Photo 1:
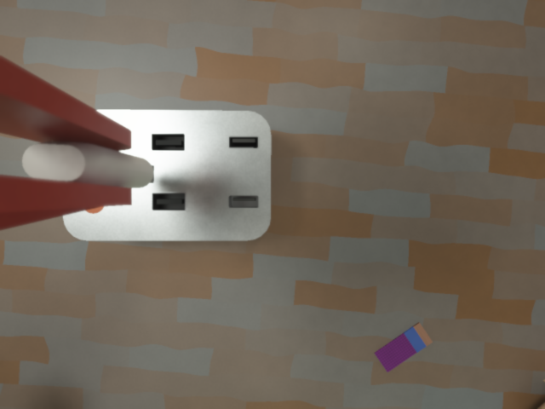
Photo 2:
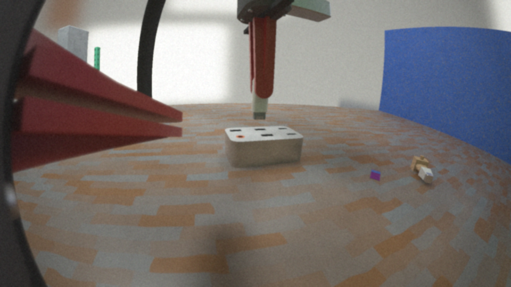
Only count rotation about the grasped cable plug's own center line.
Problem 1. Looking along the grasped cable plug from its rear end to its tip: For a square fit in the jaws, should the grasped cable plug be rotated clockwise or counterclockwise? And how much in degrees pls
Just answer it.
3° counterclockwise
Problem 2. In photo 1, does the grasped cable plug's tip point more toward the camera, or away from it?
away
